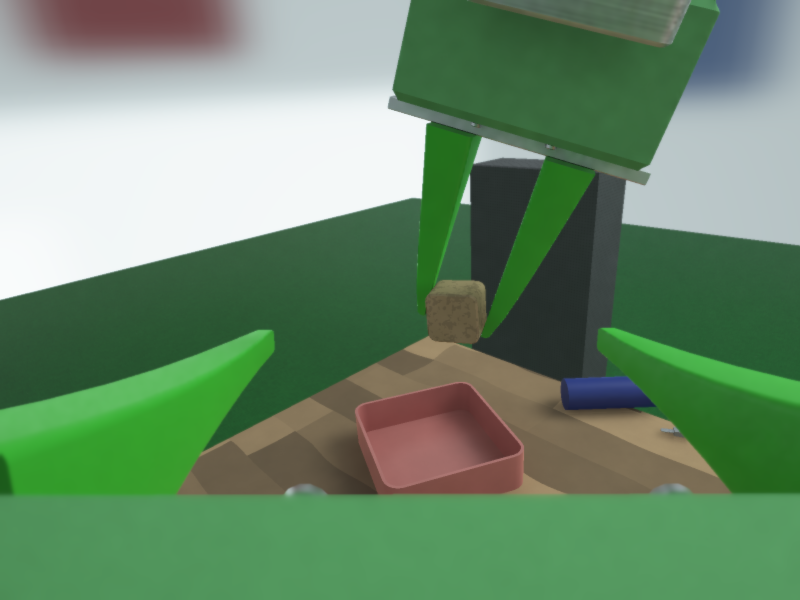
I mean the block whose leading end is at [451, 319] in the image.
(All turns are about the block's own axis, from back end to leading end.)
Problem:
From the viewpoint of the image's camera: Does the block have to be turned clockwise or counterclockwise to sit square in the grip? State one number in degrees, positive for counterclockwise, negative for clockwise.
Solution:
-20

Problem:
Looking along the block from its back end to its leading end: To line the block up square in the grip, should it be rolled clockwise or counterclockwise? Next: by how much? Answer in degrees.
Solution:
20° counterclockwise

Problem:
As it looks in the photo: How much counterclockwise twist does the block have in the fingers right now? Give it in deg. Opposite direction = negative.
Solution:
20
